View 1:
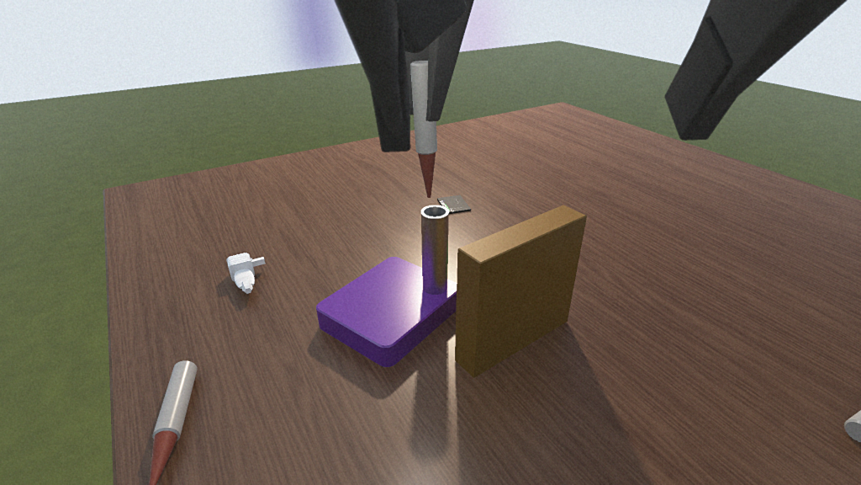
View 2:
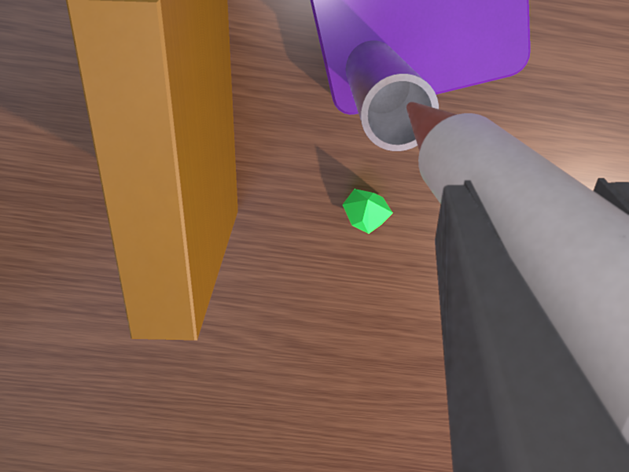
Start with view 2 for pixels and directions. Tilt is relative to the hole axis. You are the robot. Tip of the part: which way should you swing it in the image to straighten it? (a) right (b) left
a
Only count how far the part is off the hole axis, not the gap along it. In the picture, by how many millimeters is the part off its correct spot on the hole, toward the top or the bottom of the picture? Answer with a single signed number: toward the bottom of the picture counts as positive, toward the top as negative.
-4.2 mm
